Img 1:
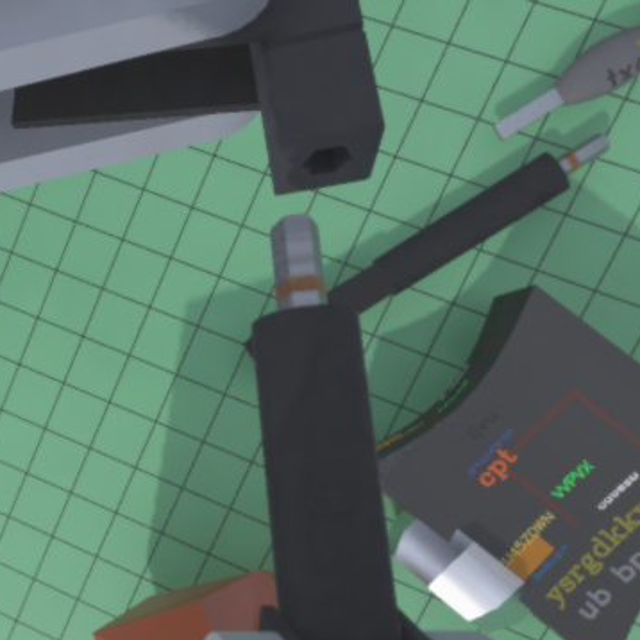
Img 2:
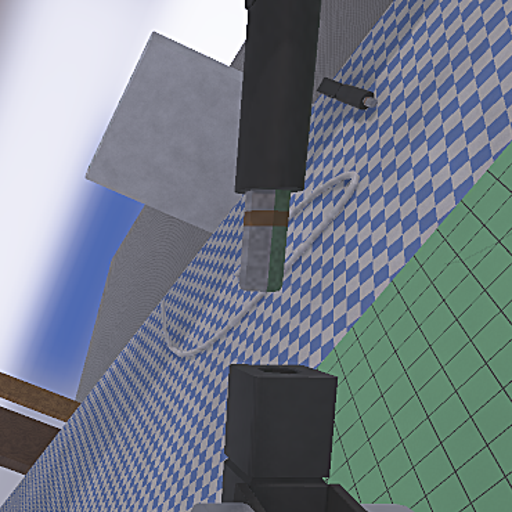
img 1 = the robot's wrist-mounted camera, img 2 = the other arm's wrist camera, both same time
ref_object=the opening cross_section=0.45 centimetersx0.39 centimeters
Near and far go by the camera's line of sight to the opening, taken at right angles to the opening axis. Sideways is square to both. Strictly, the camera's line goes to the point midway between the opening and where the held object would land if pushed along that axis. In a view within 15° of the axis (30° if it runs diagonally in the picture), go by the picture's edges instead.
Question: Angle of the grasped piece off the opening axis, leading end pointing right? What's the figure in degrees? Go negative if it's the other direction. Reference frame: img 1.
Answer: 3
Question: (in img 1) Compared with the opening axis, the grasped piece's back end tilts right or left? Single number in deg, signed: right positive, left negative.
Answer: -3
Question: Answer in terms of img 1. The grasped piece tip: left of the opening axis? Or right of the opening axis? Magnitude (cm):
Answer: 0.37 cm left
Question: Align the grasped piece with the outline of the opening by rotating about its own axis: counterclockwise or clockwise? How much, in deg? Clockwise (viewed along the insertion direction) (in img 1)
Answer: 2° counterclockwise
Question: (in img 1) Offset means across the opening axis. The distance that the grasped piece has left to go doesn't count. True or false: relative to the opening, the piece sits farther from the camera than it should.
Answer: False
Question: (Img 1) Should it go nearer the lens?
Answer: No
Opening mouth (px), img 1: [326, 162]
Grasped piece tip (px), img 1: [293, 224]
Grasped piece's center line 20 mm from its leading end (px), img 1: [317, 439]
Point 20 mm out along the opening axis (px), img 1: [362, 355]
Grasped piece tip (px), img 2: [259, 290]
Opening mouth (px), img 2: [280, 370]
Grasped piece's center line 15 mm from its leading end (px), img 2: [273, 127]
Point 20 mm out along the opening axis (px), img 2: [294, 175]
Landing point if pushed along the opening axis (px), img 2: [254, 376]
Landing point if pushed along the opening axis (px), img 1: [279, 142]
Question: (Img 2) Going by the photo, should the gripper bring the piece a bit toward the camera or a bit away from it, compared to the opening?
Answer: A bit away from the camera, 5.9 mm.
